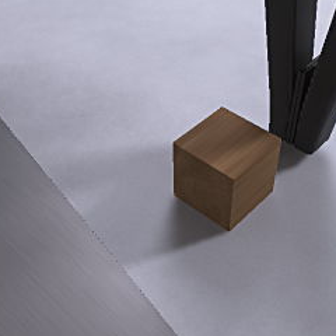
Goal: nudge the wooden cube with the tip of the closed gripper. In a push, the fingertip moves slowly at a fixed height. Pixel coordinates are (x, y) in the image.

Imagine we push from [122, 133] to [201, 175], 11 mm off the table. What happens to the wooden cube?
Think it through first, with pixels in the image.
In the image, it goes mostly right.
The center of mass is at [225, 168].
The push's line passes below the center of mass.
Pushing right, below the center of mass, turns it counterclockwise.
Answer: It slides, and turns counterclockwise by about 20° (seen from above).
